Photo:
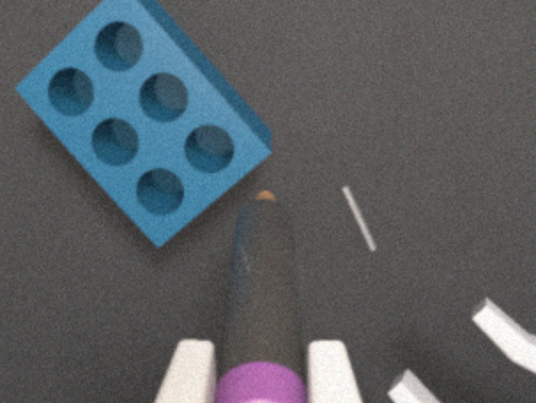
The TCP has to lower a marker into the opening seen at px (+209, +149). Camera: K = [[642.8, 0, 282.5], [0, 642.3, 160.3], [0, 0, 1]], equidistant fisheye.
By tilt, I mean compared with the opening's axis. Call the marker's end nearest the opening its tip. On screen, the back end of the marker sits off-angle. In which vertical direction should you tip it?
Up

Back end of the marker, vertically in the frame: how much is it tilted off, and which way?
3°, down

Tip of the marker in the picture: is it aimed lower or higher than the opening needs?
higher

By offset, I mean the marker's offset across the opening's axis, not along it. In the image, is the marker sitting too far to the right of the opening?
Yes

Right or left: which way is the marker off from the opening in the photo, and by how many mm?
Right, 21.4 mm

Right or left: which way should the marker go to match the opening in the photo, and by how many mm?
Left, 21.4 mm

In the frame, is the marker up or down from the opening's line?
It's down from the line in the frame.

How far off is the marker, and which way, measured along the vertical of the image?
11.8 mm toward the bottom
